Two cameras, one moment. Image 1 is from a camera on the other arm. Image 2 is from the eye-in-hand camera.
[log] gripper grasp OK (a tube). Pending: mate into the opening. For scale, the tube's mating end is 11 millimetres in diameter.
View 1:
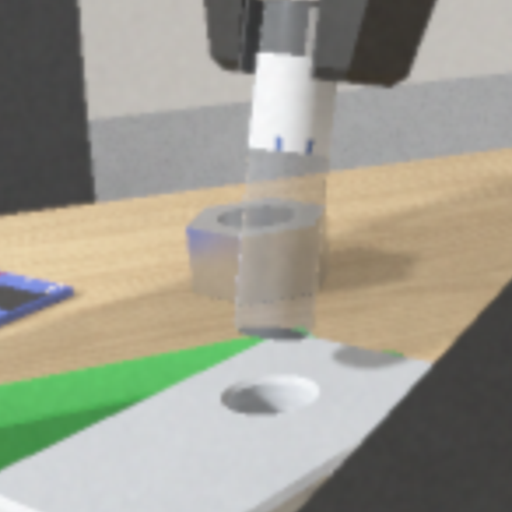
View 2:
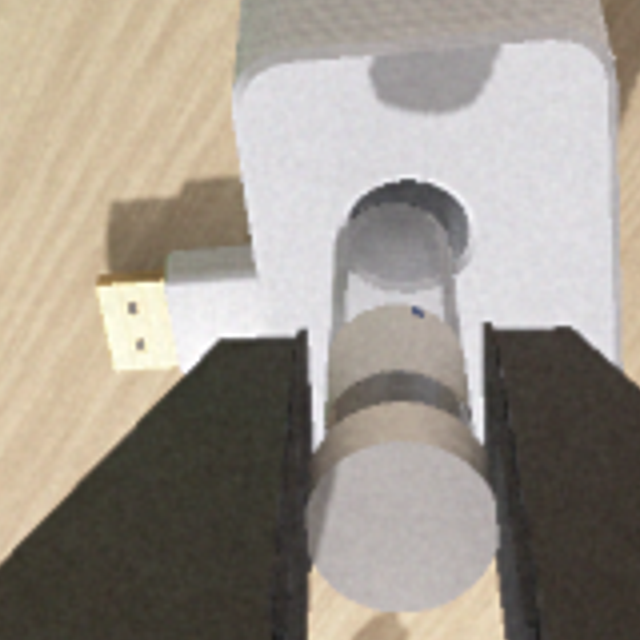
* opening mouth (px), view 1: (269, 394)
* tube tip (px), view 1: (273, 333)
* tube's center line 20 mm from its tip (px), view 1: (285, 187)
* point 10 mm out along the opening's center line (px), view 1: (263, 325)
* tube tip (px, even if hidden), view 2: (392, 254)
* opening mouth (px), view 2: (407, 236)
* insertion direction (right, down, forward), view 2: [0.01, -0.57, 0.82]
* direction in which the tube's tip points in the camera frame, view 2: [0.02, -0.36, 0.93]
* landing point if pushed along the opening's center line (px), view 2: (390, 208)
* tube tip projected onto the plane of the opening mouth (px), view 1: (278, 384)
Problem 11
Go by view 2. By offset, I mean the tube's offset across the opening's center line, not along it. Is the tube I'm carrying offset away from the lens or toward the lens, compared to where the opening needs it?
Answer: It's offset toward the lens.
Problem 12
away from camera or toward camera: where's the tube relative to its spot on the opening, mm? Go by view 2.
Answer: toward camera, 3 mm
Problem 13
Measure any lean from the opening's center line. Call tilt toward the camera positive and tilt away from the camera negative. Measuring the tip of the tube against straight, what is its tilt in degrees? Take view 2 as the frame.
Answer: -14°
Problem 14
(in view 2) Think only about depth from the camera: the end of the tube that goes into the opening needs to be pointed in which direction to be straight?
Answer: Toward the camera
